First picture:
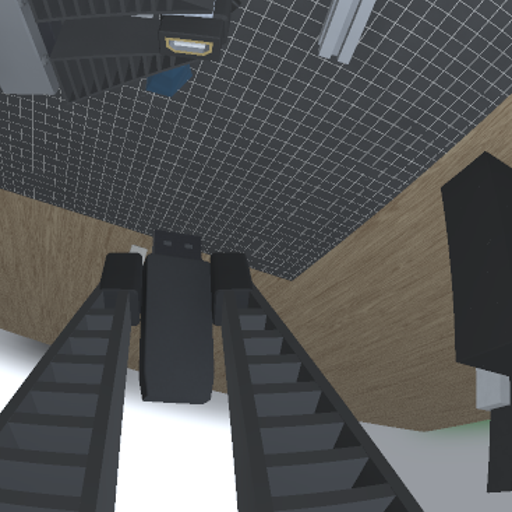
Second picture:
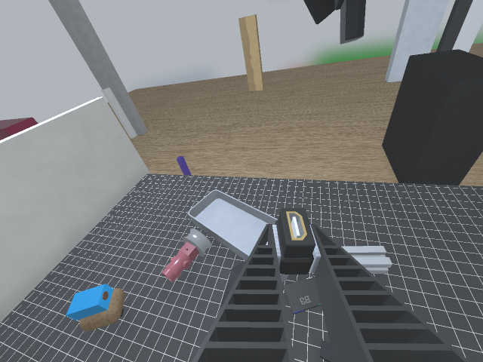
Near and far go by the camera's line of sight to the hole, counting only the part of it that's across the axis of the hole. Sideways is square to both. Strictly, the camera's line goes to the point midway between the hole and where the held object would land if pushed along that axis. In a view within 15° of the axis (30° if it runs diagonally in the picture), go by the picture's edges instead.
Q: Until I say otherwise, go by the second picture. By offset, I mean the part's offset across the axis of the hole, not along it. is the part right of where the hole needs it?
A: yes
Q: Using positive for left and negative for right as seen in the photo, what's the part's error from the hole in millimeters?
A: -2.0 mm
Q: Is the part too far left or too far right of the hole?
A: right
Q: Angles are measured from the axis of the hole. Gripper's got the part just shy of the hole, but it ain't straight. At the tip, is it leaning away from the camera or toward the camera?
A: Toward
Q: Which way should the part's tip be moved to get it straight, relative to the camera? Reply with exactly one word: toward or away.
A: away
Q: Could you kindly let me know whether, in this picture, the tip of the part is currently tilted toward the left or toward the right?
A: The tip is tilted toward the right.
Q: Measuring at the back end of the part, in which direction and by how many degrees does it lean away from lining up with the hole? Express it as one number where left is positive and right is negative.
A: +15°
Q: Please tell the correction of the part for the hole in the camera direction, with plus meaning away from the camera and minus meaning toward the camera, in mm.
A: -9.9 mm
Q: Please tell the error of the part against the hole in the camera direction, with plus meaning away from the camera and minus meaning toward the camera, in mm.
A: +9.9 mm
